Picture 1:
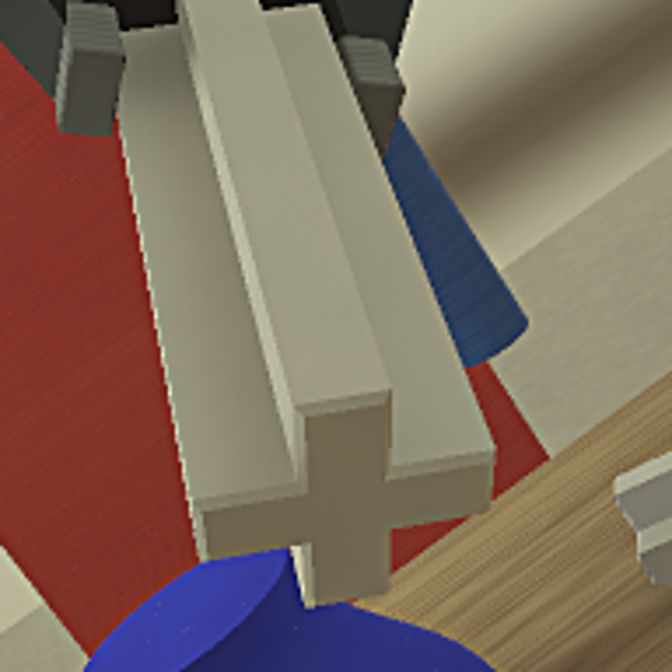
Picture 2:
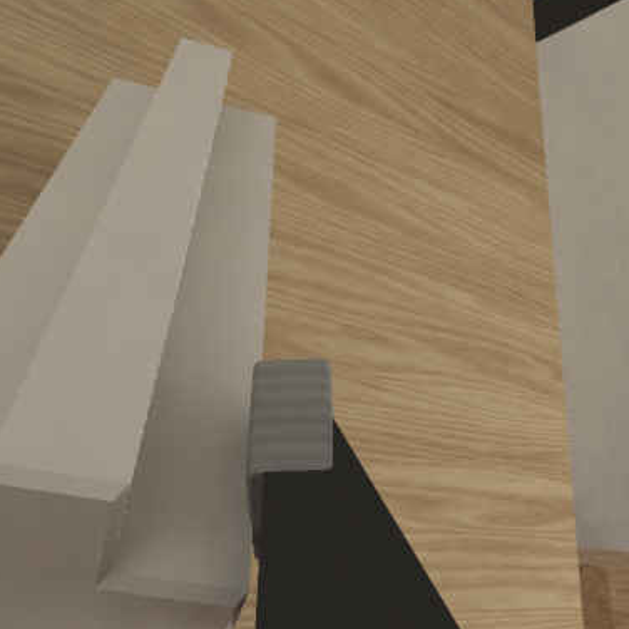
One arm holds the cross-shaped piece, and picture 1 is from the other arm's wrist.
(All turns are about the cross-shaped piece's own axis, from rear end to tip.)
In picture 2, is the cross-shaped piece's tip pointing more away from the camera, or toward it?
Away
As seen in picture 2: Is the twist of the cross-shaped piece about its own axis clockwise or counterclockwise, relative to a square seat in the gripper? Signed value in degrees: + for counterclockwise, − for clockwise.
-17
